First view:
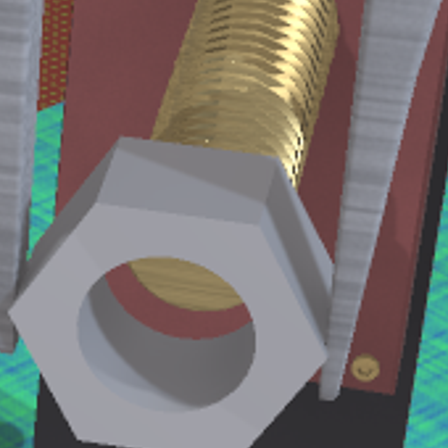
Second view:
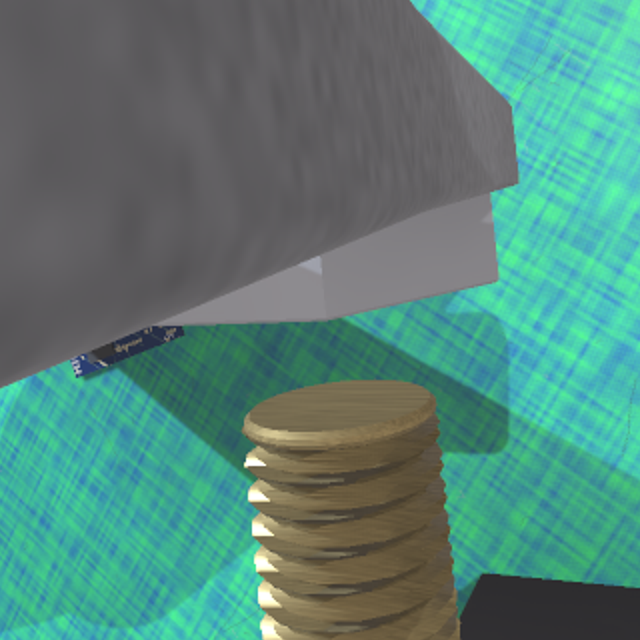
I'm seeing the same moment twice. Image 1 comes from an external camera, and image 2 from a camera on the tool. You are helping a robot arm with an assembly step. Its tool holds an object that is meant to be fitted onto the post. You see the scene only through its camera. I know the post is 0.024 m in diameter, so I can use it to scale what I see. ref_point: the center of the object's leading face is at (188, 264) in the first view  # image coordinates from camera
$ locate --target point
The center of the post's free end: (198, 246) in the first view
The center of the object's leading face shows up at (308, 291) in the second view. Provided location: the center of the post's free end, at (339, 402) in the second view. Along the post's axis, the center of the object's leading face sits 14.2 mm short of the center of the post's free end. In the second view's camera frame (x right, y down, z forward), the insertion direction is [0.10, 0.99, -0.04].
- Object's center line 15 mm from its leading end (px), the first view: (172, 316)
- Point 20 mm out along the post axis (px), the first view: (178, 314)
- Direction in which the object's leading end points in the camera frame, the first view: [0.27, -0.51, 0.82]
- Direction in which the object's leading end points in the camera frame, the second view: [0.10, 0.99, -0.03]
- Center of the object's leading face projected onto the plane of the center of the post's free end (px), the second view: (320, 415)
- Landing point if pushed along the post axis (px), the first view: (203, 216)
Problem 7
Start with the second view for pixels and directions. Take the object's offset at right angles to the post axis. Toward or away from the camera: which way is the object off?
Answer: Toward the camera
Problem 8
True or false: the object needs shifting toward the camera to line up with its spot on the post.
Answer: False
